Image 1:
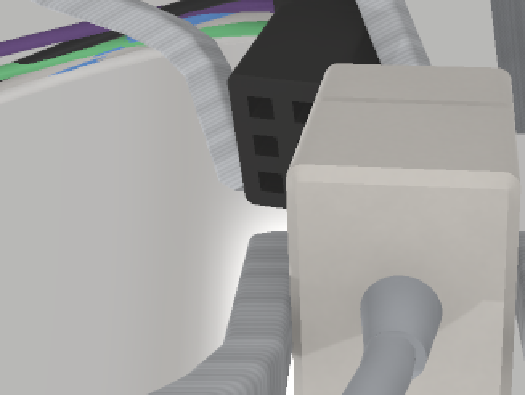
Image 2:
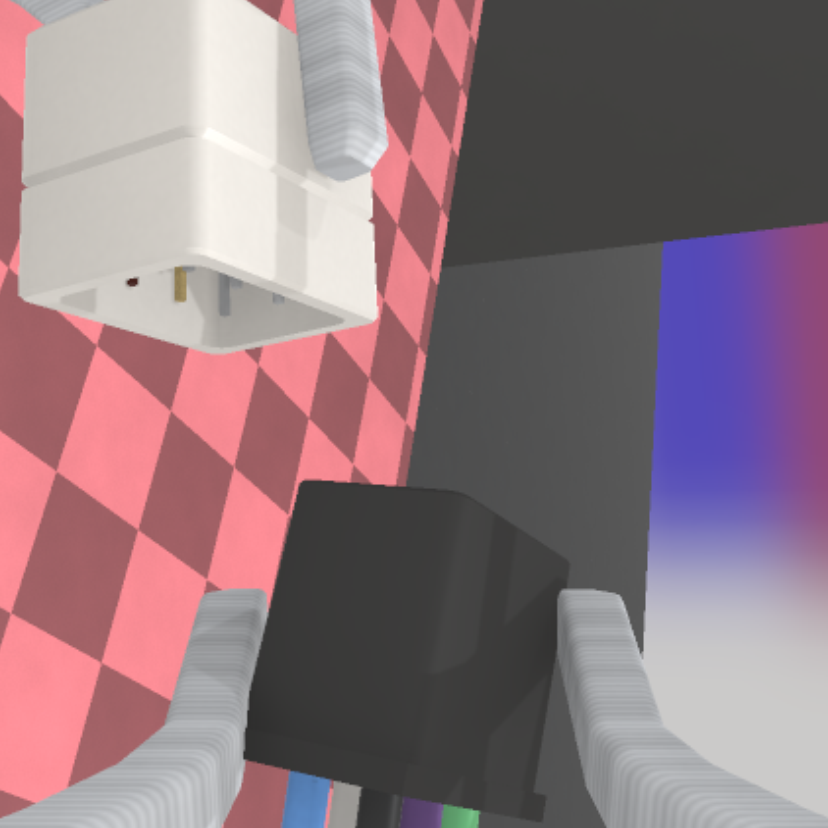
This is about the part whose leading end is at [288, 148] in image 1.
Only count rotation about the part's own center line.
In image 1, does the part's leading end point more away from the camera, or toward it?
toward
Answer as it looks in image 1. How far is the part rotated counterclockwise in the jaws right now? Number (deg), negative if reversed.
-30
